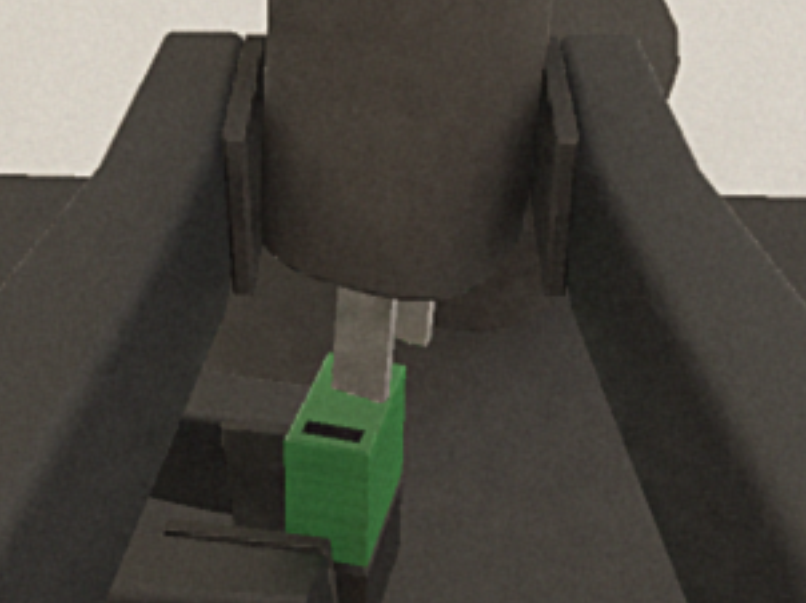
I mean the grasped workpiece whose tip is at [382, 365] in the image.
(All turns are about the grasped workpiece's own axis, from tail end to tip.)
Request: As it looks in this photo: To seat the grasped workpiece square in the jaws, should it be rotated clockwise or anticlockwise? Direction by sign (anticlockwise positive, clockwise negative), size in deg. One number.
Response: 22
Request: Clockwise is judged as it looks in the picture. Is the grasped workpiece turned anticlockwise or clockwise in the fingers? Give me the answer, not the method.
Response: clockwise
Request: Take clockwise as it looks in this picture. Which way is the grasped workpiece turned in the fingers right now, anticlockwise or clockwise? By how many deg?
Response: 22° clockwise
